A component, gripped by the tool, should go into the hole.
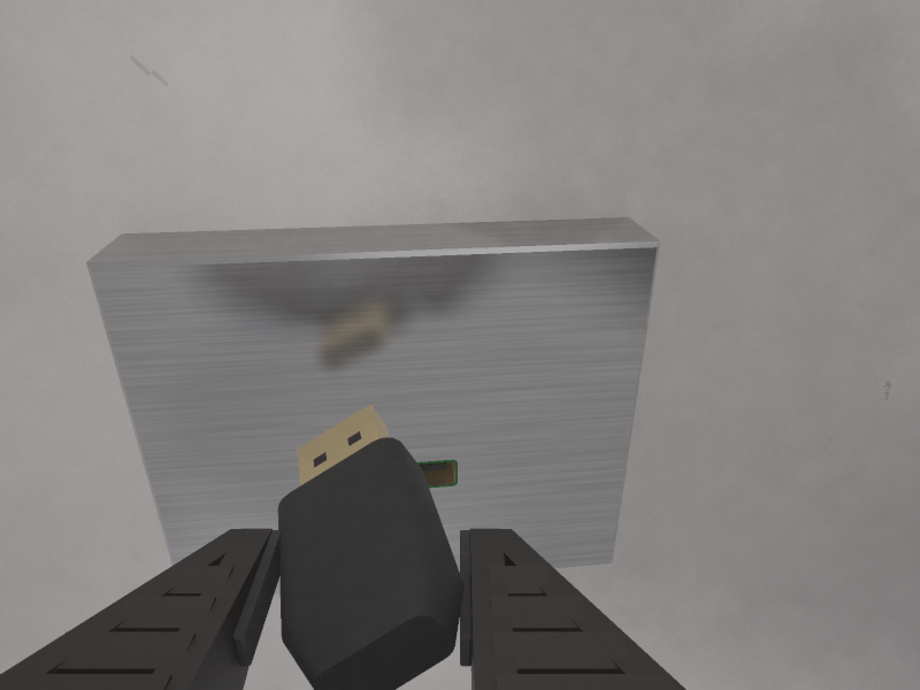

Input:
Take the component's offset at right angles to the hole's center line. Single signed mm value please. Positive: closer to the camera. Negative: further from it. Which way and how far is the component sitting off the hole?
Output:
18.0
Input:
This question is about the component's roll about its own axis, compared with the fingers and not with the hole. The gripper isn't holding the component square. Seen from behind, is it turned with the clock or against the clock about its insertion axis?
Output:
It's turned against the clock.
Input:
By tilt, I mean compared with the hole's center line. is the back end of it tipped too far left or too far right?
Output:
right
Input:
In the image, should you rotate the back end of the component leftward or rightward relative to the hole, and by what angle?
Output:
Leftward, 9°
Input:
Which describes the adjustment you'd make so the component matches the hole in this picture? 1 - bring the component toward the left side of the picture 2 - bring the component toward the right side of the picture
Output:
2
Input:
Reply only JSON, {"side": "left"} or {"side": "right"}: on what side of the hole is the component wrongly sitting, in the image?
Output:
{"side": "left"}
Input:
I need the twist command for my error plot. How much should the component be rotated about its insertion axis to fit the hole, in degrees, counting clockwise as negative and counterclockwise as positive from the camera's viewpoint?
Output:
-28°
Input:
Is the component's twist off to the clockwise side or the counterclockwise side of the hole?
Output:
counterclockwise
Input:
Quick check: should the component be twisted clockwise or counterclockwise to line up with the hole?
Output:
clockwise
